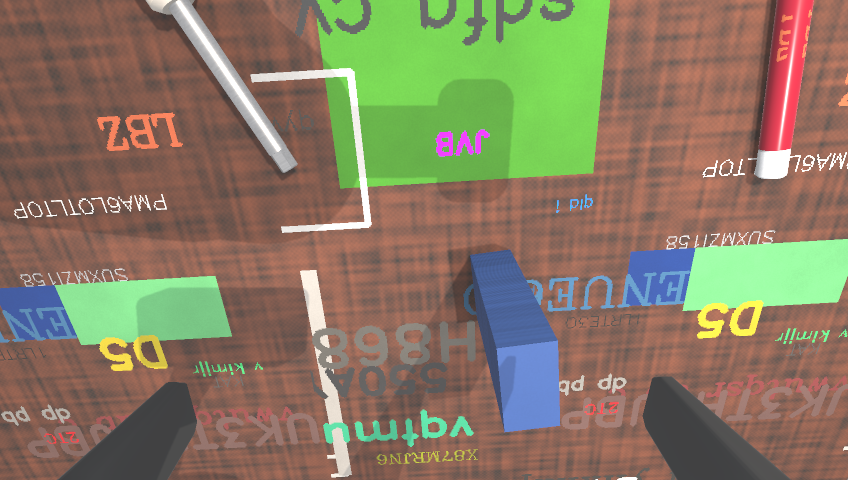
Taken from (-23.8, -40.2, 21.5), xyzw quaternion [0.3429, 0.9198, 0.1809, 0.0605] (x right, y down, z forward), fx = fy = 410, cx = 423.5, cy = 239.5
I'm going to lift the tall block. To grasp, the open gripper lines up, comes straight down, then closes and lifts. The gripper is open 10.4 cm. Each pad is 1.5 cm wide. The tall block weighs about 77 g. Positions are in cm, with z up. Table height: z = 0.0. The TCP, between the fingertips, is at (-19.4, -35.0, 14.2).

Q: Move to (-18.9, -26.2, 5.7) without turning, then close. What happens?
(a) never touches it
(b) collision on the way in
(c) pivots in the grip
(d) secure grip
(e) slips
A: d

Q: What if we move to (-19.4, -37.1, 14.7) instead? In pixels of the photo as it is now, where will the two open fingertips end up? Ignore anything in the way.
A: (90, 361) and (609, 356)

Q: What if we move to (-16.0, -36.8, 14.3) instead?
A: (32, 435) and (482, 429)
